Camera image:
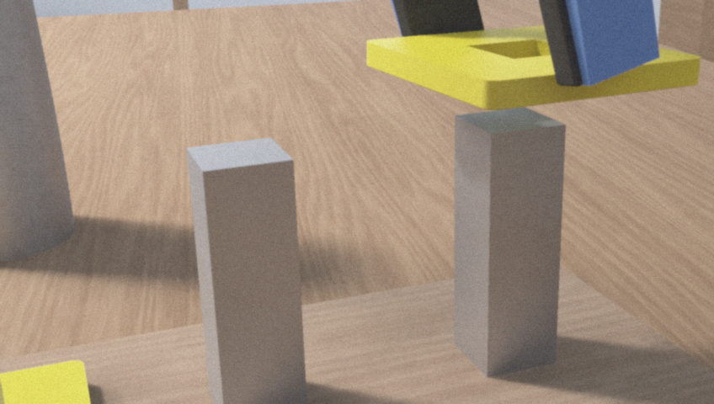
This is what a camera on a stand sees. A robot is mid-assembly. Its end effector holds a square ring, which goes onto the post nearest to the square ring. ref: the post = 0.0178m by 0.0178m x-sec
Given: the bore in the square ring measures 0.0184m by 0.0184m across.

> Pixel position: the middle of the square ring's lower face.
(523, 74)
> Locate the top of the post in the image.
(508, 119)
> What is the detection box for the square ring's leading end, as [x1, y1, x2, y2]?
[363, 47, 703, 112]
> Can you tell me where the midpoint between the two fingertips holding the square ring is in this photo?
(518, 64)
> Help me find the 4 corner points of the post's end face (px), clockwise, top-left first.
(454, 115), (524, 106), (565, 124), (490, 134)
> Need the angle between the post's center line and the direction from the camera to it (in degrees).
76
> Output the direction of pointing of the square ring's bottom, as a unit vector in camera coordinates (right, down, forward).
[0.01, 0.95, 0.32]
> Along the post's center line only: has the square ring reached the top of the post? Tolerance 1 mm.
no
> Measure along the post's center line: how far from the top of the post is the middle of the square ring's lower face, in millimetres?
10 mm
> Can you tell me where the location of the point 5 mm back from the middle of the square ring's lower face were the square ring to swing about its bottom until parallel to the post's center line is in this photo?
(524, 51)
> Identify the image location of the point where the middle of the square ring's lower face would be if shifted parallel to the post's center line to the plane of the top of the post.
(522, 121)
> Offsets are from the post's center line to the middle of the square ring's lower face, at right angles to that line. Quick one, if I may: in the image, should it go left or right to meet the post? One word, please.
left
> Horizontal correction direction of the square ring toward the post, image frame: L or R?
L
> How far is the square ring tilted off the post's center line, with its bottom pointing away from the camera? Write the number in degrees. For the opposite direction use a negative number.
-1
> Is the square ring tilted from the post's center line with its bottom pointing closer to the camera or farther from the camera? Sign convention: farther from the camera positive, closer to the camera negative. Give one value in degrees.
-1
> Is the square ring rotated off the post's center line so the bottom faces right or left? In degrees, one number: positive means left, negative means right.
1
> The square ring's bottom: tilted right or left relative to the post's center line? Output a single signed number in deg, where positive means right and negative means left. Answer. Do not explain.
-1
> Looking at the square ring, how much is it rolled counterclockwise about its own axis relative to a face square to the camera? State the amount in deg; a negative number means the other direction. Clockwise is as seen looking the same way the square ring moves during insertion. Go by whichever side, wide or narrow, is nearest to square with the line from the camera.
36
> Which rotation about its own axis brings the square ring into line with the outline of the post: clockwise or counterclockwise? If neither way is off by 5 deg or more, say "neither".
clockwise
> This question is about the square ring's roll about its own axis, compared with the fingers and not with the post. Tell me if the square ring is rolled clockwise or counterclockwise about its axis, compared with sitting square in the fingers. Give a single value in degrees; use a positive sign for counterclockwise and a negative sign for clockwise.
1
